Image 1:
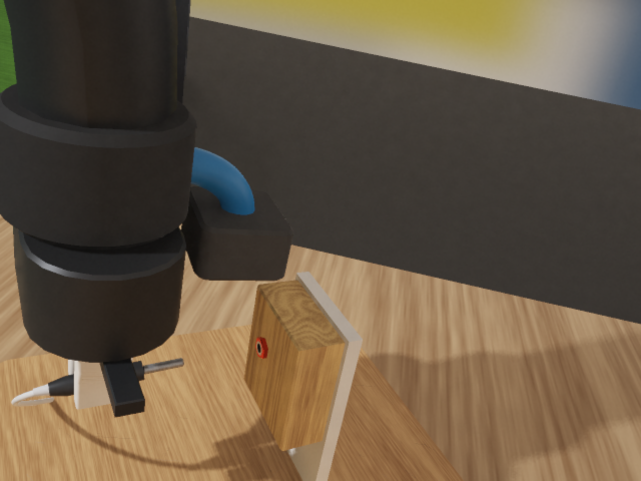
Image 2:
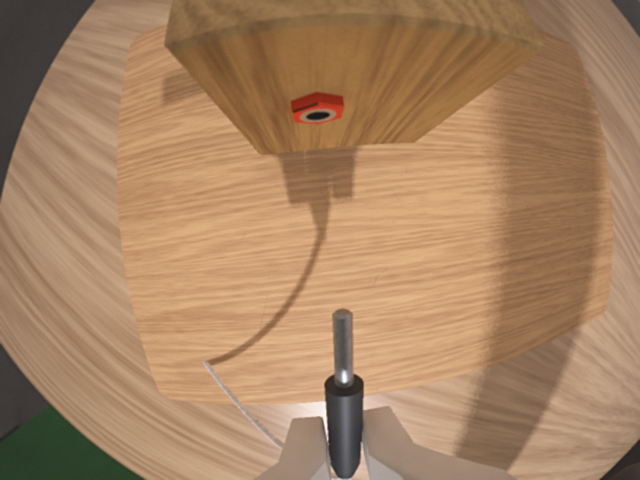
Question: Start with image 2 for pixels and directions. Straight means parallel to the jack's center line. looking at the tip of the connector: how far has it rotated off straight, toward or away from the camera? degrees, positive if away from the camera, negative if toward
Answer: -6°

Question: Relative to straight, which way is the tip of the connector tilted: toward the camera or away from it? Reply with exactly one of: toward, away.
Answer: toward

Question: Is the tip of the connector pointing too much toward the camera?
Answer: Yes

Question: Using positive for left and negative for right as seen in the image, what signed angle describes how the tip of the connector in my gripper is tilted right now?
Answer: -4°

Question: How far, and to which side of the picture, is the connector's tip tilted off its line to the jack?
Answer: 4° to the right
